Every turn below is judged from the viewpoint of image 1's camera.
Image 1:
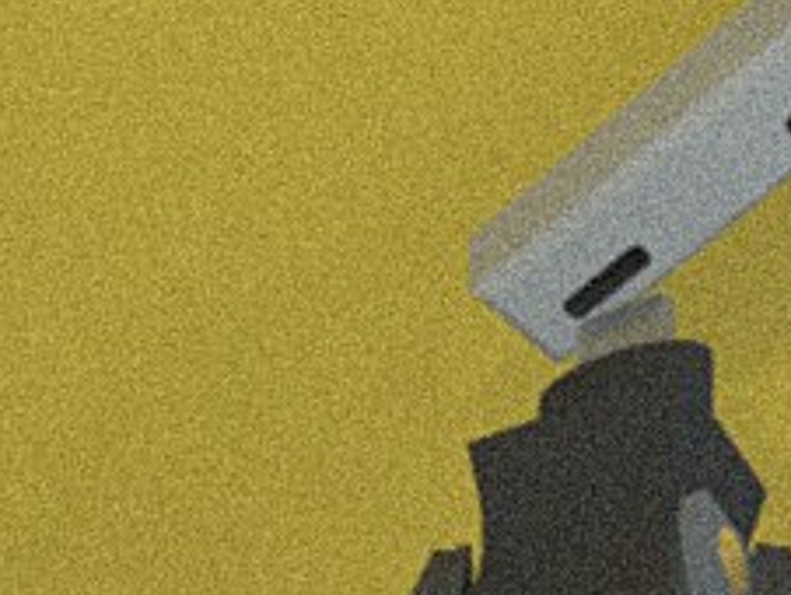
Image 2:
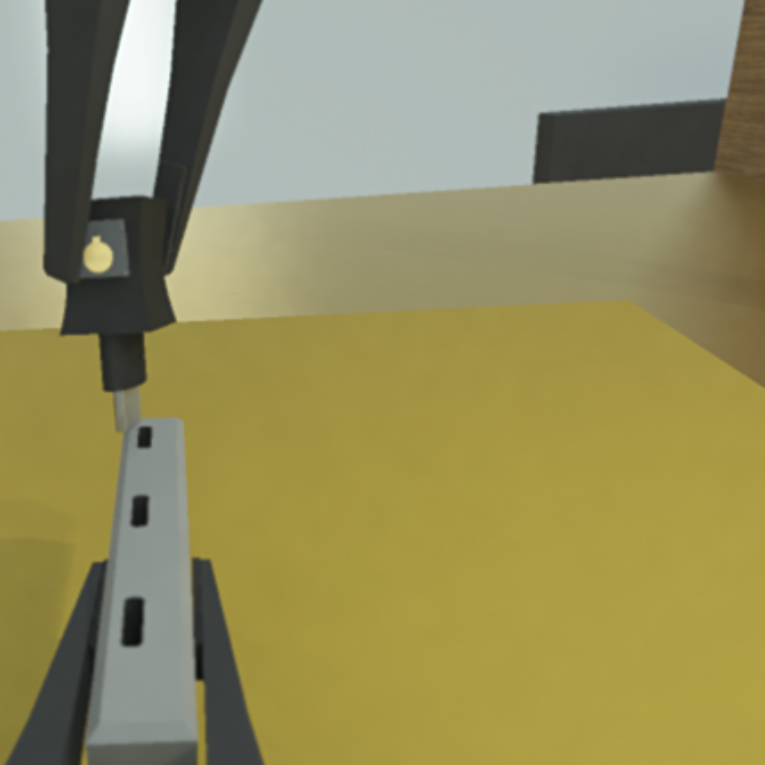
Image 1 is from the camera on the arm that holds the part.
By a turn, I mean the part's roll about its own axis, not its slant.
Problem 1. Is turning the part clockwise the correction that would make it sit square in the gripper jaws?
Yes
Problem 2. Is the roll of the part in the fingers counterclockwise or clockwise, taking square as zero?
Counterclockwise
